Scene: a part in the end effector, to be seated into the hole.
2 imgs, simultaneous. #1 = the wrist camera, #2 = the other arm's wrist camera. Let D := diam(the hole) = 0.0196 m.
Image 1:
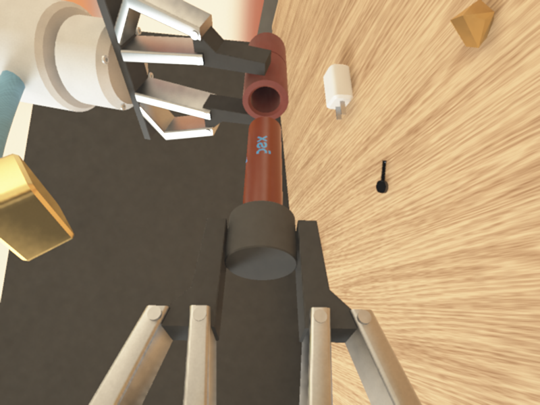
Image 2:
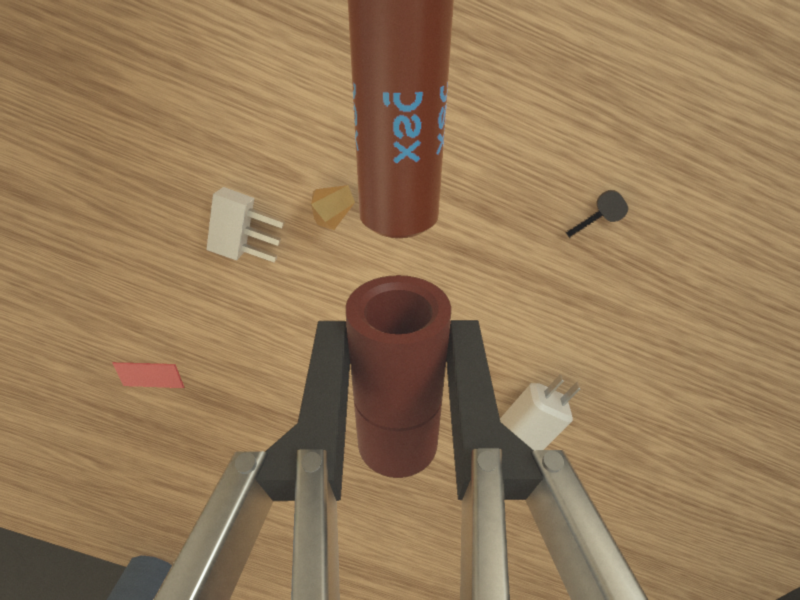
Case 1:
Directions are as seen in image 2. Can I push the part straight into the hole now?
Yes. It's lined up and straight, so slide it straight in.
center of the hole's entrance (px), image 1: (265, 101)
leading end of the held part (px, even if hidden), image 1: (265, 127)
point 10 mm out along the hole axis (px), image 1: (265, 110)
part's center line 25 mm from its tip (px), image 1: (264, 156)
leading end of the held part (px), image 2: (399, 221)
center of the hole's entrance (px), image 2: (398, 306)
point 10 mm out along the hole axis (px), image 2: (398, 278)
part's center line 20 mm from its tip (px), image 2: (399, 140)
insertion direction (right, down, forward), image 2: [0.00, 0.76, 0.65]
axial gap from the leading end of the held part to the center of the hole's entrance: 27 mm
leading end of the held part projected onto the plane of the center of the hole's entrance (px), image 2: (398, 306)
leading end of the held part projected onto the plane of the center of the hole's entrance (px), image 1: (265, 101)
